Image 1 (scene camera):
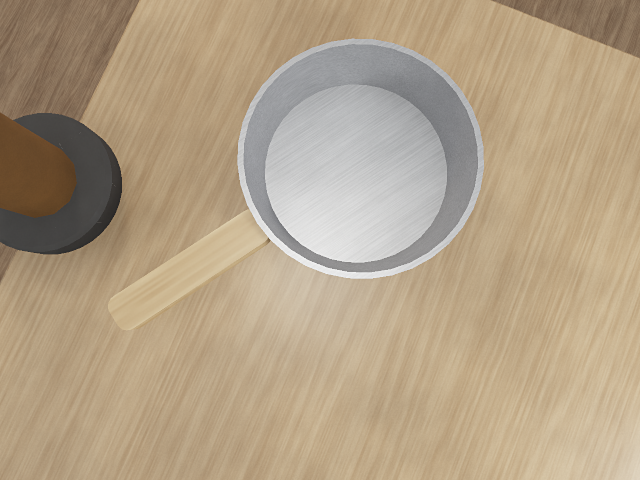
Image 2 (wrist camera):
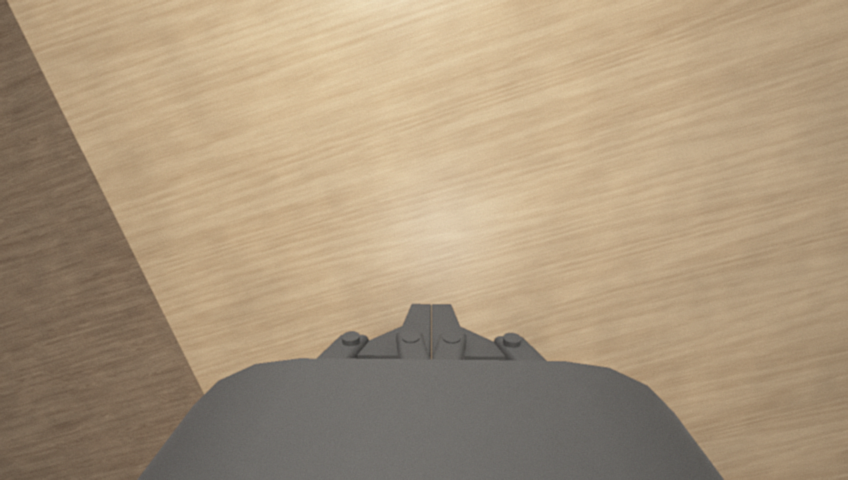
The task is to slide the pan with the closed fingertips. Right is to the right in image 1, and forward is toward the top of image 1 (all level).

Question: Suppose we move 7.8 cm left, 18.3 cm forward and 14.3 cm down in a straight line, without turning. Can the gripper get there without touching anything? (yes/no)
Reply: yes
